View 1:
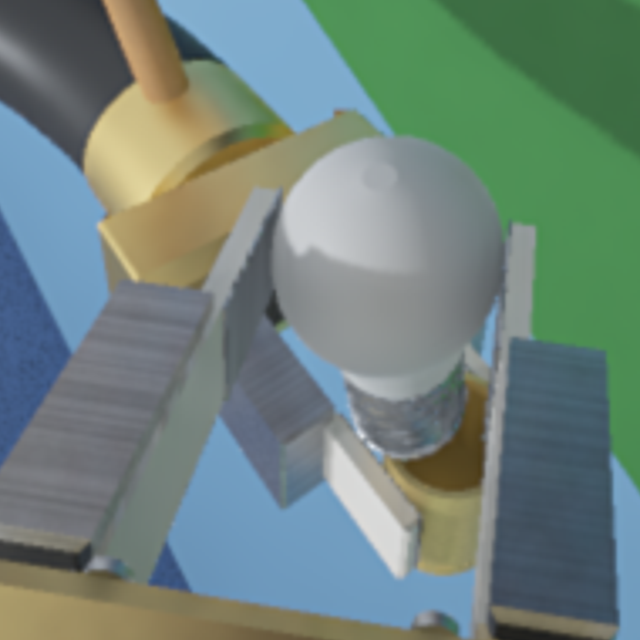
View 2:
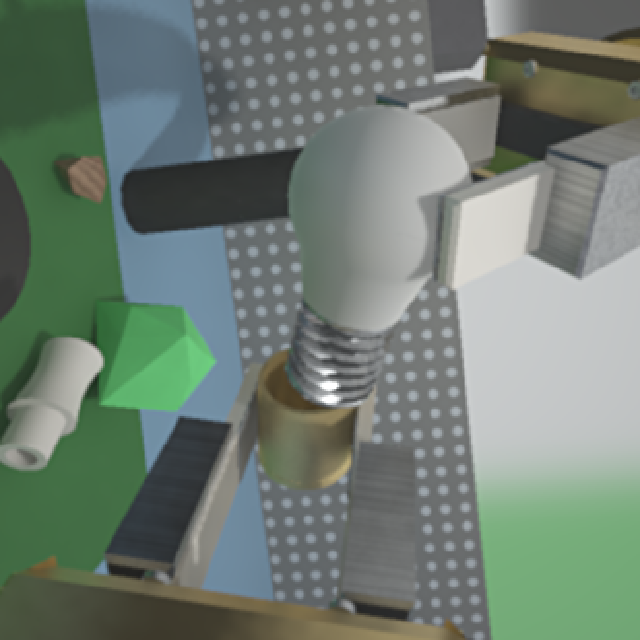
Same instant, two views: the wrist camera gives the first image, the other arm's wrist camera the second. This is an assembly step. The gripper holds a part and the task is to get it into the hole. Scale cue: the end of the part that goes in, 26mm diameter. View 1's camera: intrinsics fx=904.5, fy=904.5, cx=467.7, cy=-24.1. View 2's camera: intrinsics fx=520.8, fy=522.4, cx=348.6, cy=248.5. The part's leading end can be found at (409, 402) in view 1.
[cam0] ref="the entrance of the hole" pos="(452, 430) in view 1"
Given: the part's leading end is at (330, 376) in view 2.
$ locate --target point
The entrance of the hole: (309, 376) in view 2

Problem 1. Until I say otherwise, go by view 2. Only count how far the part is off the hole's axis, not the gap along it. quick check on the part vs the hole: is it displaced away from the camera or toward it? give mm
toward the camera, 8 mm
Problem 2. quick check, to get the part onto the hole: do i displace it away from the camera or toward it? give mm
away from the camera, 8 mm
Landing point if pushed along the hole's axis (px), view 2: (328, 397)
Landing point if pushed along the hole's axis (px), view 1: (407, 423)
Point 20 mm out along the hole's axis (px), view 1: (459, 373)
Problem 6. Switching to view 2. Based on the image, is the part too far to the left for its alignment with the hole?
No
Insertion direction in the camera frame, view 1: [-0.08, 0.86, 0.50]
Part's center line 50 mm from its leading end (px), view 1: (391, 263)
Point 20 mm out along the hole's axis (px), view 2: (312, 320)
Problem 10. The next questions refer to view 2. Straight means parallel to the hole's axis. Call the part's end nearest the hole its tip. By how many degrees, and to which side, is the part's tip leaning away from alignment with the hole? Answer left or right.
9 degrees, left
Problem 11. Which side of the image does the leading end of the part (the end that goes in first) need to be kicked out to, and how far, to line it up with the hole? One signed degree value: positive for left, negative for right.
-9°
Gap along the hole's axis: 8 mm
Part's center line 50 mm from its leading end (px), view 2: (376, 213)
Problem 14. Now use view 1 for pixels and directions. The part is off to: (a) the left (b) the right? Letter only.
a
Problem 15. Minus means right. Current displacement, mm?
10 mm
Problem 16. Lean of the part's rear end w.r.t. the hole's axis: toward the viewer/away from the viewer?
Toward
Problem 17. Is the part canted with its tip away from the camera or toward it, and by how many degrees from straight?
Tip away from the camera, 7°
